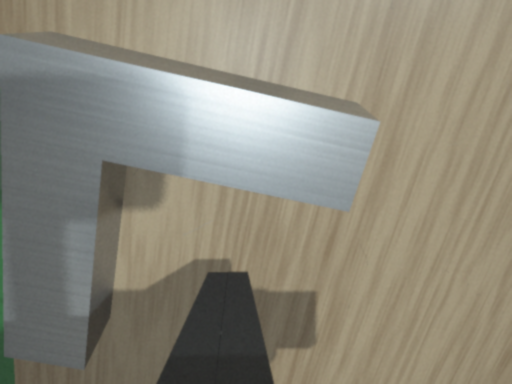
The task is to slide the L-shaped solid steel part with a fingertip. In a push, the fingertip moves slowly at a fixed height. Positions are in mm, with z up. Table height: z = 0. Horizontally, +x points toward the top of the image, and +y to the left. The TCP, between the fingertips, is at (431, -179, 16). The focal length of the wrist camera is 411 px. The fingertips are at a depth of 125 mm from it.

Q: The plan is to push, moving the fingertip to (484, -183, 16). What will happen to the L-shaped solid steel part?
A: It slides, and turns counterclockwise by about 20° (seen from above).

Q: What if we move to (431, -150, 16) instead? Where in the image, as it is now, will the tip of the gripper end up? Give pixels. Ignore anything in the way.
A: (134, 281)

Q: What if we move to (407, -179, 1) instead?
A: (233, 312)
